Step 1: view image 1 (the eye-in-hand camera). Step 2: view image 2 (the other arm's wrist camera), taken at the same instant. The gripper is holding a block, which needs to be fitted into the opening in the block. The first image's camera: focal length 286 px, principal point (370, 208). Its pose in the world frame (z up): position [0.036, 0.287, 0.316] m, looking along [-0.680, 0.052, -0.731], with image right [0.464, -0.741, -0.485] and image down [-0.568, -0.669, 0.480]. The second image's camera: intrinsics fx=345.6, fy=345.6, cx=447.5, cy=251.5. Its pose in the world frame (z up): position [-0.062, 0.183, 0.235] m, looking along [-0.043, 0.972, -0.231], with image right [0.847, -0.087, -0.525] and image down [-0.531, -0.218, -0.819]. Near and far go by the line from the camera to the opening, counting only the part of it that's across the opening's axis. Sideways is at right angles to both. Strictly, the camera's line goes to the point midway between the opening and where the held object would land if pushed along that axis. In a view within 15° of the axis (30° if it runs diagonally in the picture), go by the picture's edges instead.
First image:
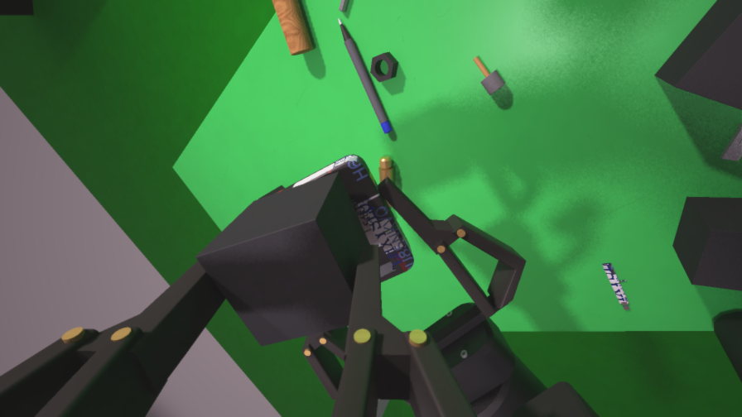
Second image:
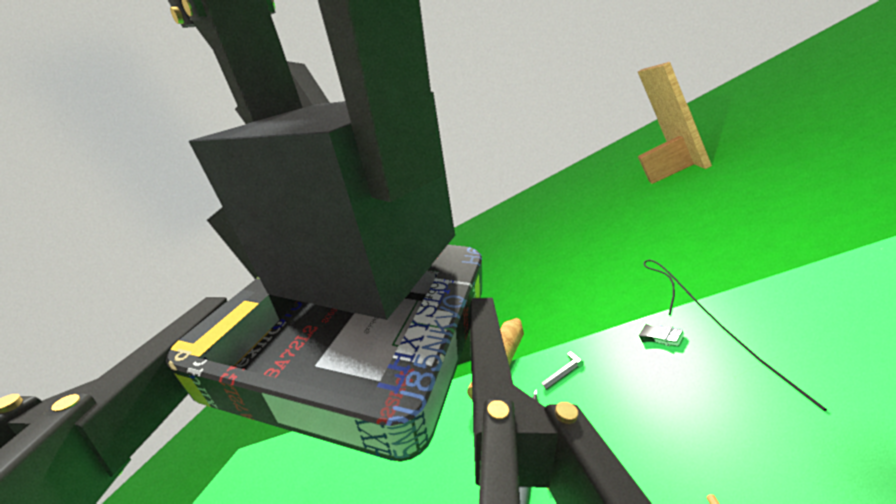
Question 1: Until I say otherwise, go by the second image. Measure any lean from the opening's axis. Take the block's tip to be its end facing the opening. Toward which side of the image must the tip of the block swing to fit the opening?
Left

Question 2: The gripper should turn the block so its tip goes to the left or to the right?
So the tip goes to the left.

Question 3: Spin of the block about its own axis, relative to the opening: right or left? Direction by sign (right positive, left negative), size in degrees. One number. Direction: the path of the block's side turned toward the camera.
-7

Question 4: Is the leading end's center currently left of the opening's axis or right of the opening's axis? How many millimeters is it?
Right, 15.2 mm

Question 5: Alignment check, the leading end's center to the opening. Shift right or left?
Left

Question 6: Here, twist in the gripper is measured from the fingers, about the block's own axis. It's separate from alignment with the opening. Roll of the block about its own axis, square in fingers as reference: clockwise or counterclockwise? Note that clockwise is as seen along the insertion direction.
Counterclockwise

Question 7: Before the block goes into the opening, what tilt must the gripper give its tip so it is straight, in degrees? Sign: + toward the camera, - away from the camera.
-3°

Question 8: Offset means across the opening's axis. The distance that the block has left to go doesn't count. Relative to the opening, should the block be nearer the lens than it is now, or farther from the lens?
Nearer

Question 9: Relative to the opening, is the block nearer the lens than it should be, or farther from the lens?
Farther
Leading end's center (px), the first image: (315, 226)
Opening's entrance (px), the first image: (335, 255)
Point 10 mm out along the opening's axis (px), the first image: (333, 264)
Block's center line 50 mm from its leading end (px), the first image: (287, 284)
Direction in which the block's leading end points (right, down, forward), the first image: [0.05, -0.43, 0.90]
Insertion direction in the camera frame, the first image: [-0.03, -0.39, 0.92]
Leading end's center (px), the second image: (367, 263)
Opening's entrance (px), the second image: (333, 309)
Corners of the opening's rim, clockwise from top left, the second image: (197, 357), (313, 255), (439, 271), (369, 400)
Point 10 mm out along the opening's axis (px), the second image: (326, 285)
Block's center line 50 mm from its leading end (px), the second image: (325, 128)
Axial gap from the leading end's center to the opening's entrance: 2.6 mm
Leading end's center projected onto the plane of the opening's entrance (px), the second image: (369, 268)
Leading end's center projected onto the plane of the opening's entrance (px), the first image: (315, 224)
